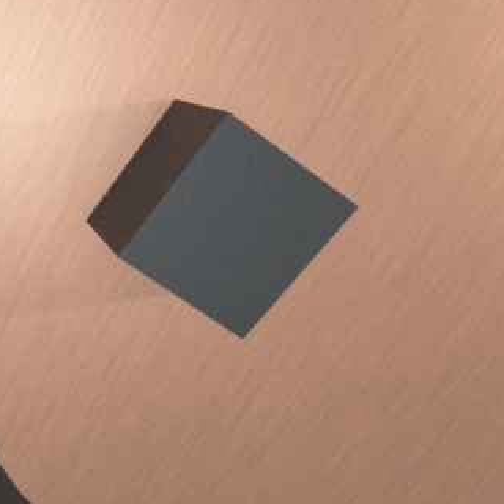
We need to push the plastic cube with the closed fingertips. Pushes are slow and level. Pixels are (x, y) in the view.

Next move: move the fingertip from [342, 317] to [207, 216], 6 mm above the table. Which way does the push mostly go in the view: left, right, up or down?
left

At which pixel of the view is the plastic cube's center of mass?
[207, 214]

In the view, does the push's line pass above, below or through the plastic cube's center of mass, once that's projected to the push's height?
Through it

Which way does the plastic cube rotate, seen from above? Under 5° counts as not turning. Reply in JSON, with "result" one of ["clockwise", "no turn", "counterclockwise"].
{"result": "no turn"}
